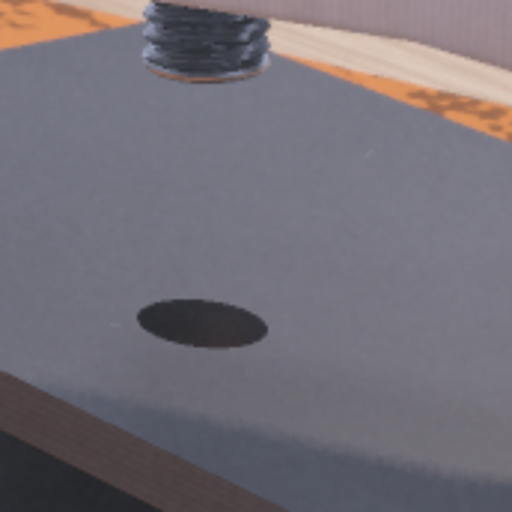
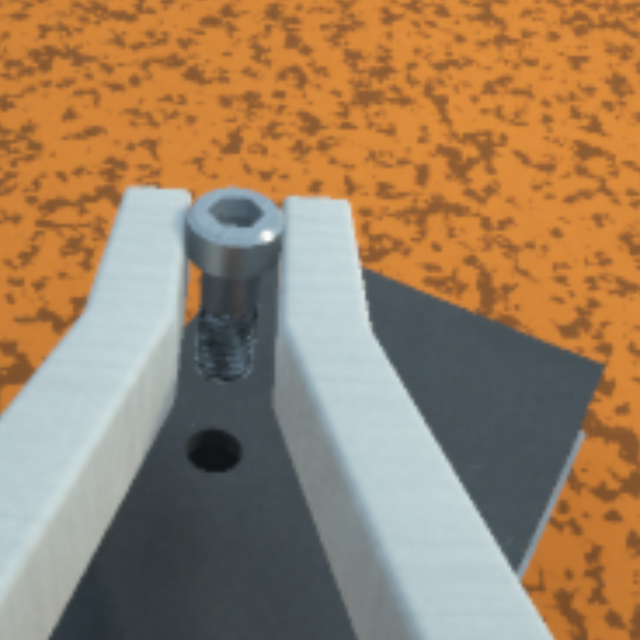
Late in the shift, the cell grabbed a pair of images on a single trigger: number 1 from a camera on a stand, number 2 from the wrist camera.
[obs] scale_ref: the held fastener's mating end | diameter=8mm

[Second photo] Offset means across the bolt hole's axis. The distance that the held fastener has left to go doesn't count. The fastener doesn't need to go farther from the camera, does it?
No, it doesn't.
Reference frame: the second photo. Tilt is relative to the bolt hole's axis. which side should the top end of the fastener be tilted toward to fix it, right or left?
right
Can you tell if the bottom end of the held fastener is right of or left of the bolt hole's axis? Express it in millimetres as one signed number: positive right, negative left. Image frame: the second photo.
0
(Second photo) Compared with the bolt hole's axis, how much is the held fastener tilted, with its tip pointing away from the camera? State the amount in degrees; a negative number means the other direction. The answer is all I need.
-4.9
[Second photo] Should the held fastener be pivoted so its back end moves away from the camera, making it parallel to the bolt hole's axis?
No
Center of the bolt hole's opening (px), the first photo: [202, 323]
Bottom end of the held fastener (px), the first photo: [206, 66]
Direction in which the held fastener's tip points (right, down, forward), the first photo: [0.00, 0.92, 0.39]
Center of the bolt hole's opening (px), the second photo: [213, 450]
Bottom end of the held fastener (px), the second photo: [223, 366]
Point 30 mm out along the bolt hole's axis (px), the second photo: [231, 304]
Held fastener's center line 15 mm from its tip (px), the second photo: [230, 280]
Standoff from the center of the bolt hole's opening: 17 mm
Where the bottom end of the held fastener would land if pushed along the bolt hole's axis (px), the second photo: [214, 442]
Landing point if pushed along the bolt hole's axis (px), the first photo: [180, 318]
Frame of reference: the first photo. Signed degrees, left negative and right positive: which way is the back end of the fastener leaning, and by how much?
-5.2°
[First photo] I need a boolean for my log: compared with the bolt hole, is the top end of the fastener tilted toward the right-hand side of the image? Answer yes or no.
no
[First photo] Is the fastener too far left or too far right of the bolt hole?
left
